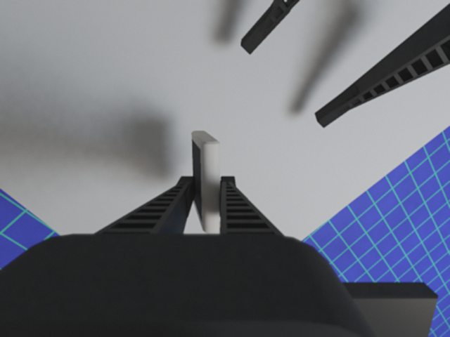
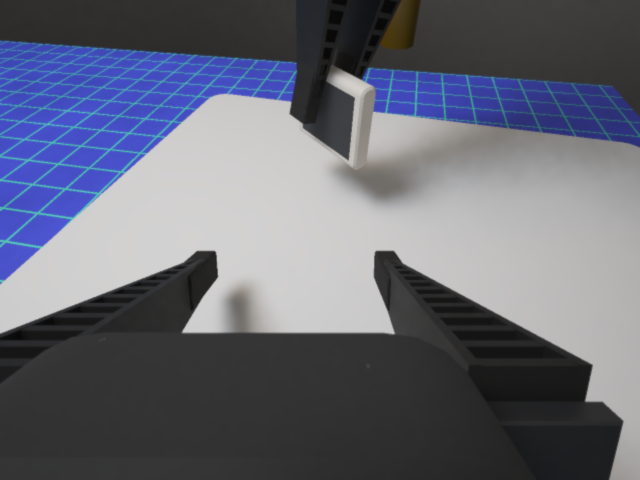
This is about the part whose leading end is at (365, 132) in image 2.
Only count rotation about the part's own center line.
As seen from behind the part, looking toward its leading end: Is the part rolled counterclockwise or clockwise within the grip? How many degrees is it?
clockwise, 14 degrees

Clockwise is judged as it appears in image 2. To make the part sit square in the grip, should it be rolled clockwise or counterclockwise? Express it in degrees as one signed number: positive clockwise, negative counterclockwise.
14

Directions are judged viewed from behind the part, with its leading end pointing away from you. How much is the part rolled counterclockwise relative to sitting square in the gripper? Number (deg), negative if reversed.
-14

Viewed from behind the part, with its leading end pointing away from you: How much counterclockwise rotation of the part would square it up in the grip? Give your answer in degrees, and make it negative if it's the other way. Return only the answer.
14
